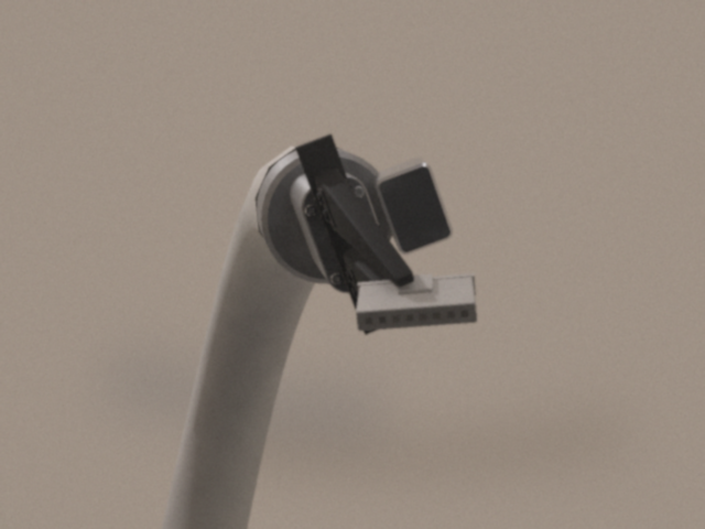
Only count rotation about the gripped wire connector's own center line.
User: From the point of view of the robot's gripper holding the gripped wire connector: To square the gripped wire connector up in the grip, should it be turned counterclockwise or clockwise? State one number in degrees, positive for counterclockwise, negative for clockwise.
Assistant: -13.3
